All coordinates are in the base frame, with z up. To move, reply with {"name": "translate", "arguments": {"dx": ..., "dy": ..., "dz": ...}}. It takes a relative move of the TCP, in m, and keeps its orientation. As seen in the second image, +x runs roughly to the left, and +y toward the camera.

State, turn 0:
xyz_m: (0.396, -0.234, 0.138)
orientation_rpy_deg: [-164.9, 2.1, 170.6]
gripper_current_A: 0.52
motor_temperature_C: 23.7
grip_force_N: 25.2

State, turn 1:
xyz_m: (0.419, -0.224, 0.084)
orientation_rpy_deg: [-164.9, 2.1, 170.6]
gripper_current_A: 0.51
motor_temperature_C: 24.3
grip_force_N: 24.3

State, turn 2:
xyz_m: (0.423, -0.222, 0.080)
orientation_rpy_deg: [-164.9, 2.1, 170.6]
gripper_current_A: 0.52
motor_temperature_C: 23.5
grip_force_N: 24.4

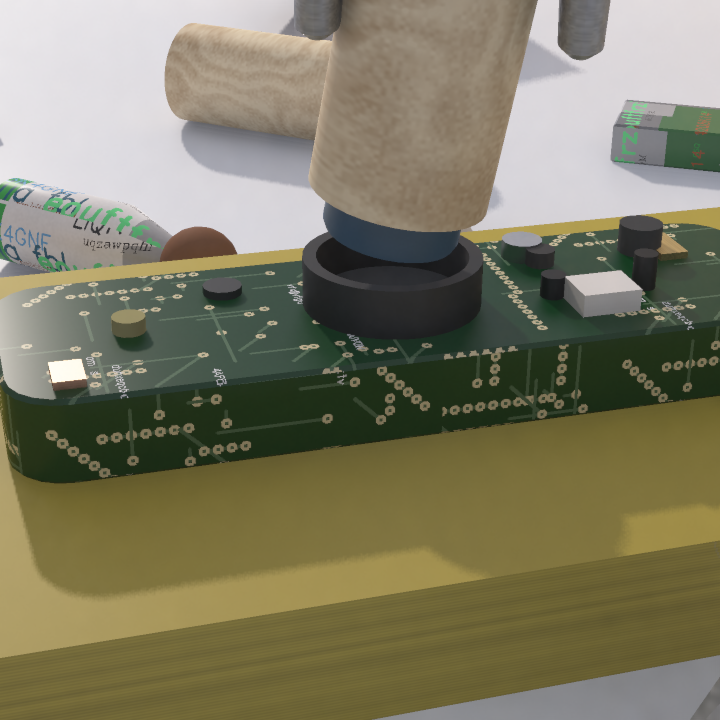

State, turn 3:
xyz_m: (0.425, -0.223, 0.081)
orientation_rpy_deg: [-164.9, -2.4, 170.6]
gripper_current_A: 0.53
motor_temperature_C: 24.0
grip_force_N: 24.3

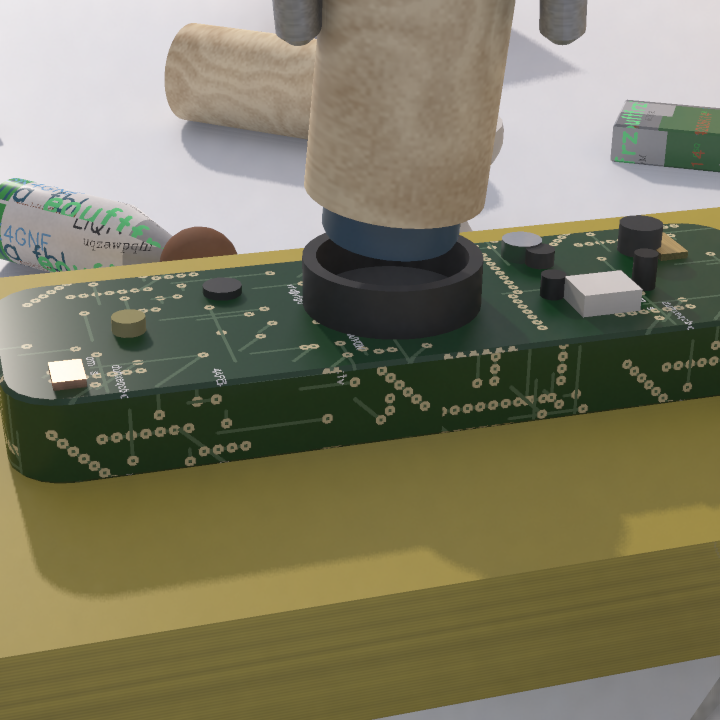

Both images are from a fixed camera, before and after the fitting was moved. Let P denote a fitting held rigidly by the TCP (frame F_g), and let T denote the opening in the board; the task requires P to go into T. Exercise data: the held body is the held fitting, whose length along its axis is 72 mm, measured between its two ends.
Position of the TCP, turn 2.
(0.423, -0.222, 0.080)
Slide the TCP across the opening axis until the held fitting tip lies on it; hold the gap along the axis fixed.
{"name": "translate", "arguments": {"dx": -0.001, "dy": -0.004, "dz": 0.000}}
